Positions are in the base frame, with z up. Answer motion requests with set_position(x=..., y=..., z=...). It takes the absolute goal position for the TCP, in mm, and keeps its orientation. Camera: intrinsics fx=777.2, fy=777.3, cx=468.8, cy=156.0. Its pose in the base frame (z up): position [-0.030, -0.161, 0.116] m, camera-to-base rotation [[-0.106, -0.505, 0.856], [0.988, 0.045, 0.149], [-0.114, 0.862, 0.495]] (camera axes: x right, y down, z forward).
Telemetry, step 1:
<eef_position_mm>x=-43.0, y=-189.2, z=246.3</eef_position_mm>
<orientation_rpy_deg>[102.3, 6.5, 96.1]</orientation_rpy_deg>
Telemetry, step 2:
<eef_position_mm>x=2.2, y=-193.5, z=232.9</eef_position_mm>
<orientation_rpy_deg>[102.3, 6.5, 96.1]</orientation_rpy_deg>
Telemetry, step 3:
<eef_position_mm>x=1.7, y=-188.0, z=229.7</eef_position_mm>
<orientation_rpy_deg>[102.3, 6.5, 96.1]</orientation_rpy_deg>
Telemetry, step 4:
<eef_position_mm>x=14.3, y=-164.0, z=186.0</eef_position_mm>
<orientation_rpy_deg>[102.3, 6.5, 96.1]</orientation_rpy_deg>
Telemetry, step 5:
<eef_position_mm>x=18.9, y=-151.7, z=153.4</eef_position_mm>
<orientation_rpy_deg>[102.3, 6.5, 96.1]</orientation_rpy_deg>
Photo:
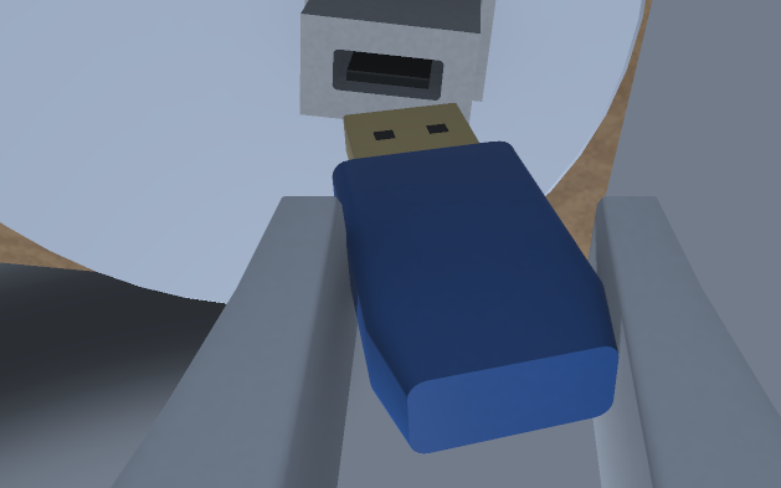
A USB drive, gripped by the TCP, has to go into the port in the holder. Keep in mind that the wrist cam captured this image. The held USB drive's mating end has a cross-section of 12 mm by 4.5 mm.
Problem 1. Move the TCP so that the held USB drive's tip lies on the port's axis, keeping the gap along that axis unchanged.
set_position(x=19.2, y=-154.2, z=152.0)

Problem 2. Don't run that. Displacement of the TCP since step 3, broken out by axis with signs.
x=17.2, y=36.3, z=-76.3

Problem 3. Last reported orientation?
[102.3, 6.5, 96.1]

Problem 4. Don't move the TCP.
set_position(x=18.9, y=-151.7, z=153.4)
